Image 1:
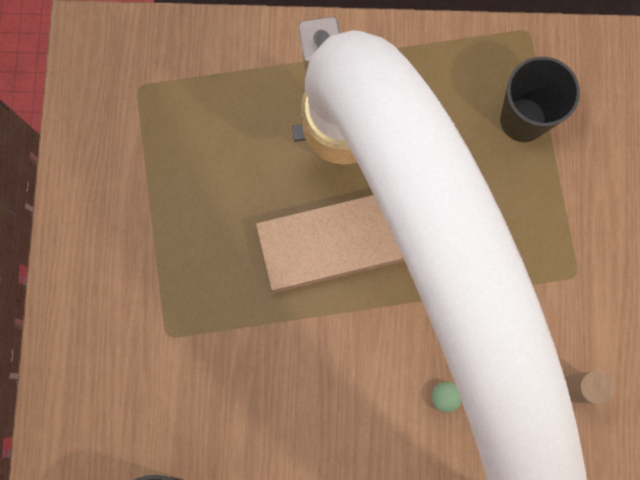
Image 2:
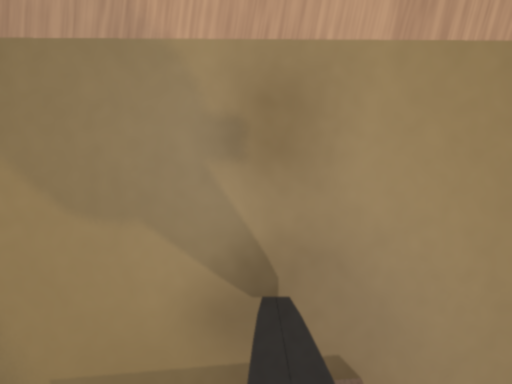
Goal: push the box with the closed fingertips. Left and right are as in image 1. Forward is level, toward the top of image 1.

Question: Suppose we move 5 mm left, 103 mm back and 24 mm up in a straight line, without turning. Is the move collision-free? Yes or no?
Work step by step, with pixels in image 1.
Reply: Path of the gripper's tip: (342, 159) to (337, 253)
Height above the table: 7 mm to 31 mm
After 46 mm, a finger hits the box at (348, 201).
Answer: No
